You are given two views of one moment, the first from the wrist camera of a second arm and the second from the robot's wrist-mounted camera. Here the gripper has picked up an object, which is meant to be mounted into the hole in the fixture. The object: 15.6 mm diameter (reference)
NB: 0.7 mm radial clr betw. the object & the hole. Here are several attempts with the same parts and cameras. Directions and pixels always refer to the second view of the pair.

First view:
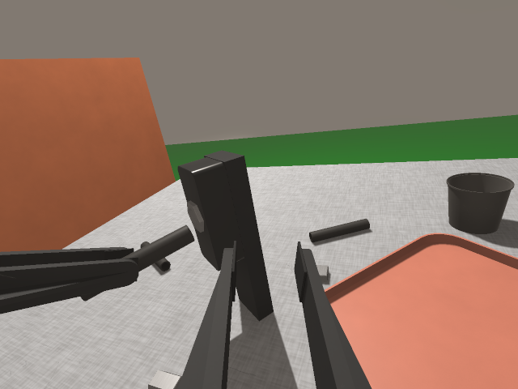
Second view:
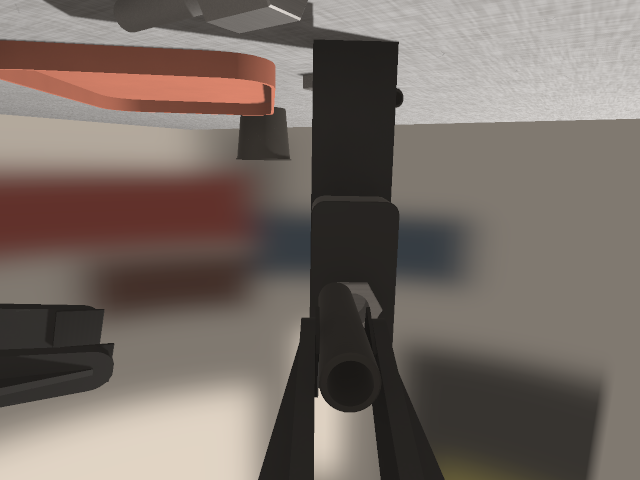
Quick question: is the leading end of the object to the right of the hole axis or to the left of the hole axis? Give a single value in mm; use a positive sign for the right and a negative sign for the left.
-6.7
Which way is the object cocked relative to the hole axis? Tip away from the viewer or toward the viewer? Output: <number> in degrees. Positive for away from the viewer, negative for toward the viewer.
5
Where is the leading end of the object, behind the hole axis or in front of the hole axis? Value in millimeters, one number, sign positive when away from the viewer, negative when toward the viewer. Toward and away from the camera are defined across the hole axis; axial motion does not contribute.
-10.1

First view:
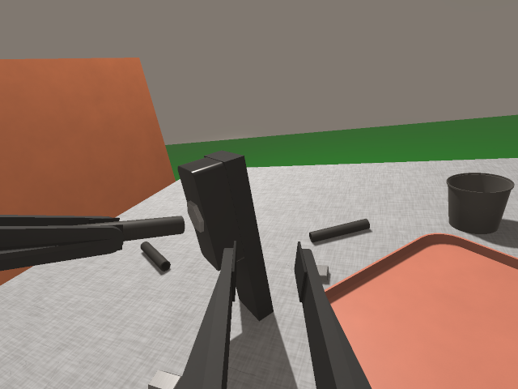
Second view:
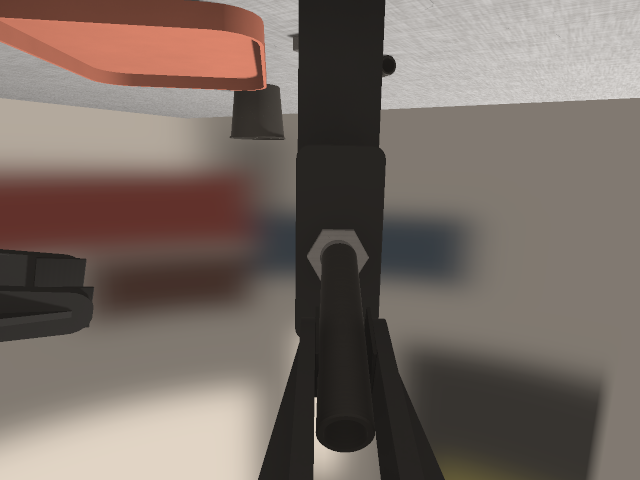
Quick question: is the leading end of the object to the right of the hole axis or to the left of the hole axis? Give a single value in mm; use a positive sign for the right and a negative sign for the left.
0.0
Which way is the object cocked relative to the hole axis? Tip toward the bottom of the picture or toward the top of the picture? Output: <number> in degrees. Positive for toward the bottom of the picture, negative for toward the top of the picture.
-18
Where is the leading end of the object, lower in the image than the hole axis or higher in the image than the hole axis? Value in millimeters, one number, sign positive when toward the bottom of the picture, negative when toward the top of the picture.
-2.3

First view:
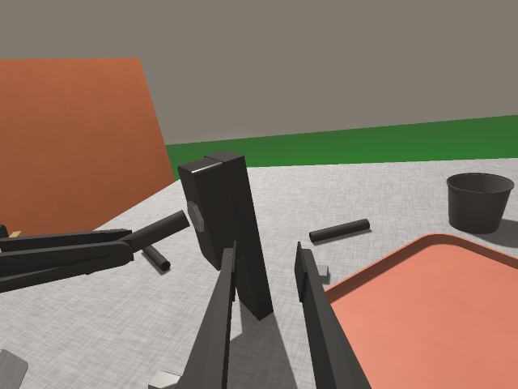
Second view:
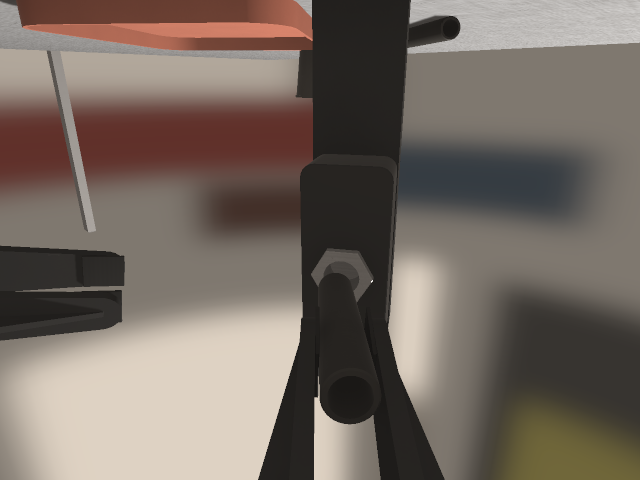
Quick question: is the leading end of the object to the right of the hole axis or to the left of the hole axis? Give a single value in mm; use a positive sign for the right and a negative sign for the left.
-0.6
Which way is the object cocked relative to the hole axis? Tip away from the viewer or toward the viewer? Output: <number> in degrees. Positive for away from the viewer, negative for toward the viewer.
14
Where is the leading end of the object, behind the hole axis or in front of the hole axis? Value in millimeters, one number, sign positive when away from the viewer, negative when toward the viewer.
3.2

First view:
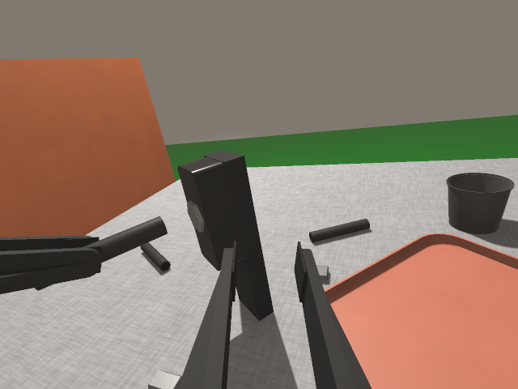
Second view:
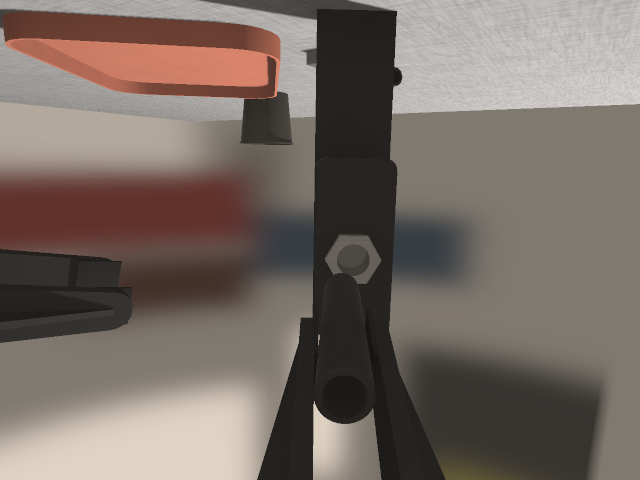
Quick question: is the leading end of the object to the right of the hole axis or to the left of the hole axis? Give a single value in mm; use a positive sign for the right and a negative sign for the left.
-9.2
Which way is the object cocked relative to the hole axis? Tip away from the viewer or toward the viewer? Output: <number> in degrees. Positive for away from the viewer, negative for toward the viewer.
1
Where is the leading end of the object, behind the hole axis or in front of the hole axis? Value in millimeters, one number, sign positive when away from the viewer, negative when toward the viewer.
4.7

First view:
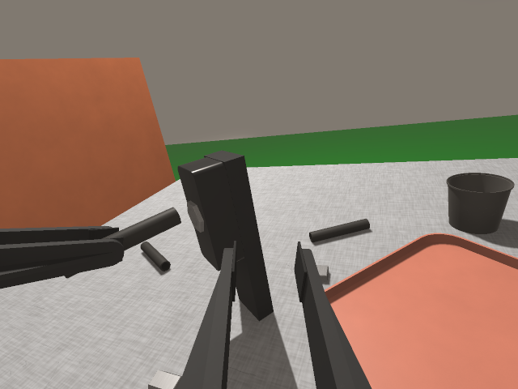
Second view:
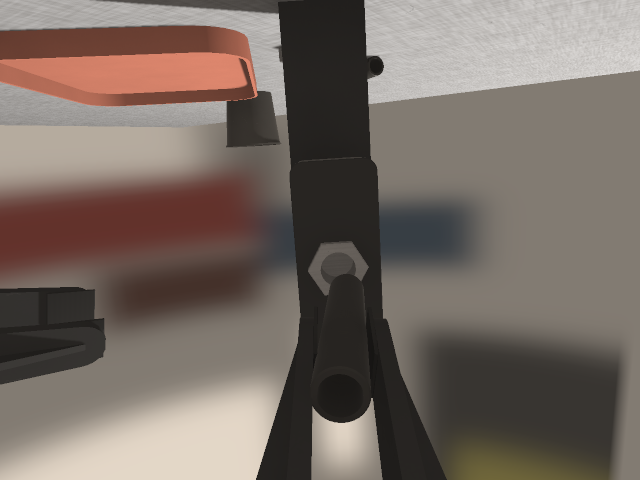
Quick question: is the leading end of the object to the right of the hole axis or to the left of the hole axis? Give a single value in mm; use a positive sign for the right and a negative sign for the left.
1.9
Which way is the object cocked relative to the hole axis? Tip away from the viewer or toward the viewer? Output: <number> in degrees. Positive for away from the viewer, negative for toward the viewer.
2
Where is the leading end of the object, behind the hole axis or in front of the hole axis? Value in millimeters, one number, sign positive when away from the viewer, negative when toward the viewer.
6.8
